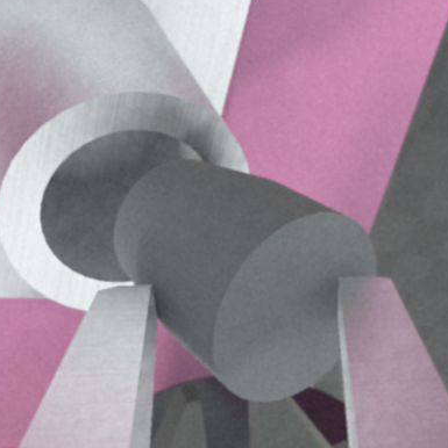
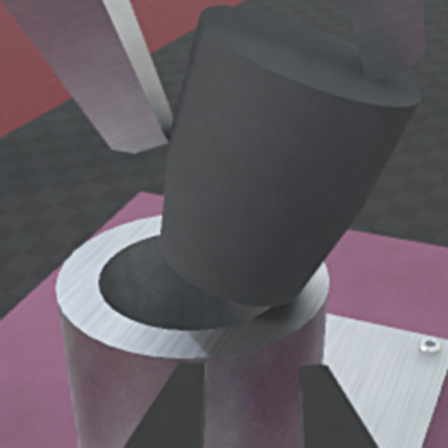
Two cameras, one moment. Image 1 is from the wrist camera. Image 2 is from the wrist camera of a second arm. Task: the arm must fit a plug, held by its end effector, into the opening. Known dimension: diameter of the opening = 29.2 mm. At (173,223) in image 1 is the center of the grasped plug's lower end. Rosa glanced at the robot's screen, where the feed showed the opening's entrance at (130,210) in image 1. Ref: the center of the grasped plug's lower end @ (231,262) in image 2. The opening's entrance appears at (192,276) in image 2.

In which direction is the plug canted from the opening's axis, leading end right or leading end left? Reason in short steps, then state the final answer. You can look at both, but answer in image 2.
Leading end at (231,262)
30 mm back along its center line: (304,72)
If it were straight, that would be at (230,63)
The difference has a component of 74.6 px right
At about 7.65 px/mm, that's 74.6 / 7.65 = 9.8 mm
Its back end leans asin(9.8 / 30) = 19° that way, so its leading end points left
Answer: Left
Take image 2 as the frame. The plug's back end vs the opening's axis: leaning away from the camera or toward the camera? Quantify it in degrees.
Away, 1°
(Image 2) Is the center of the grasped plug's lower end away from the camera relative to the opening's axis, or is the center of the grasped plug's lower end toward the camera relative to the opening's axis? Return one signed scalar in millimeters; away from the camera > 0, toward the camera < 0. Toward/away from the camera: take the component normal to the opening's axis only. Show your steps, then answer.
Image 2: leading end at (231,262), opening at (192,276)
Image 1: leading end at (173,223), opening at (130,210)
Let g be the gap along the axis, d the offset away from image 2's camera, and s the offset to the right in image 2
s ≈ 5.9 mm
In image 2 it looks 1.9 mm out along the axis: 0.85 g + 0.53 d - 0.01 s = 1.9
In image 1 it looks 4.8 mm out along the axis: 0.56 g - 0.82 d + 0.11 s = 4.8
Solving: g = 3.8 mm, d = -2.4 mm
Answer: -2.4
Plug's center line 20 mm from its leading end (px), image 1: (246,274)
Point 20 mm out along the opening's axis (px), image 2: (188,155)
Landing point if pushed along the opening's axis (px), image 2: (231,283)
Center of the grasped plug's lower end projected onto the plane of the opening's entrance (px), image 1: (167,211)
